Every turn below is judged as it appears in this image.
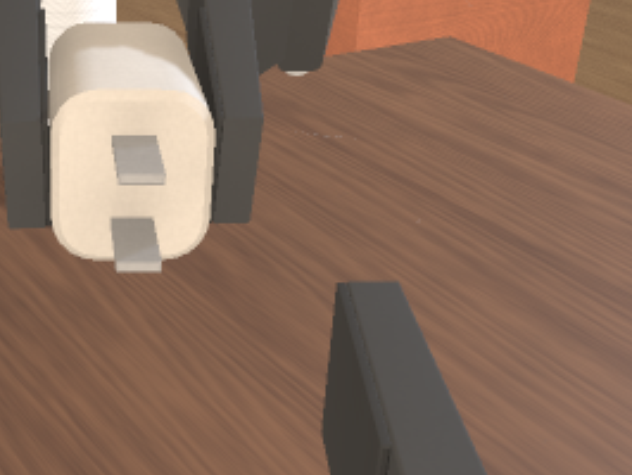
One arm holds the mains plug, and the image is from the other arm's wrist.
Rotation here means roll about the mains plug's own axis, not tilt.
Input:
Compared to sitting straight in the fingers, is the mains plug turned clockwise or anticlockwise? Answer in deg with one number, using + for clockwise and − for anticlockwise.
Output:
+1
